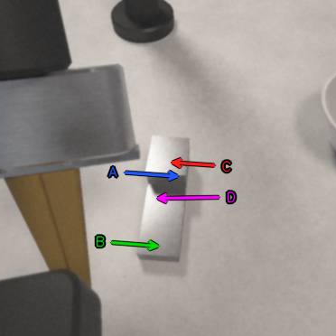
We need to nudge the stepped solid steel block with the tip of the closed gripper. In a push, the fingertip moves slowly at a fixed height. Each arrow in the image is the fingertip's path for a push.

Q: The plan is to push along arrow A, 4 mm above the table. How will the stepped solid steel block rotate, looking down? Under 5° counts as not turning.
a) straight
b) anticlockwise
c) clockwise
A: c
